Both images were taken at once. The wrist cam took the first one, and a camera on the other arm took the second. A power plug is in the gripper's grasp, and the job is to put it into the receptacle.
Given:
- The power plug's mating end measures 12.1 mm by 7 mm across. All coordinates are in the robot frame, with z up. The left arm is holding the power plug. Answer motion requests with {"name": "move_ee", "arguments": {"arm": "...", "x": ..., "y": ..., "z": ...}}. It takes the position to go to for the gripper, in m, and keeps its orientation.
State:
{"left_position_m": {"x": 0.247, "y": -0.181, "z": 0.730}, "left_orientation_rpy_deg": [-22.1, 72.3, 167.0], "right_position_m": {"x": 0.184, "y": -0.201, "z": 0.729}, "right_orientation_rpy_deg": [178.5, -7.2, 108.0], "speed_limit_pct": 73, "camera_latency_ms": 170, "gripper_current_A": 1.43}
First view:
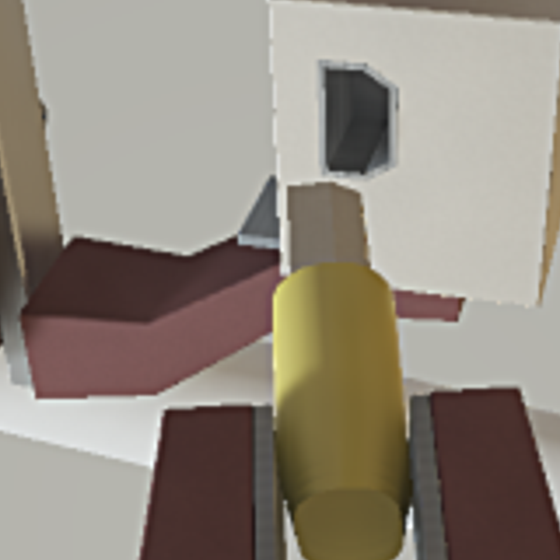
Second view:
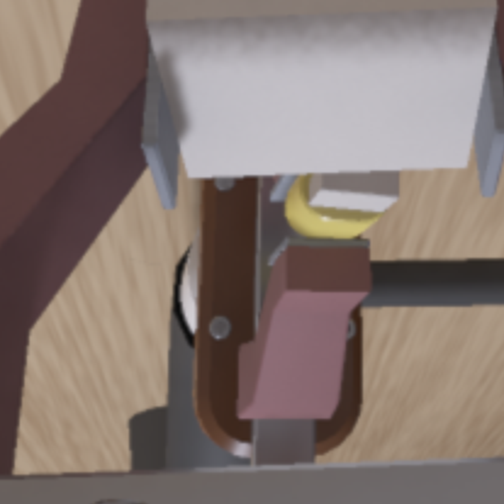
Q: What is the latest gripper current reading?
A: 1.43 A
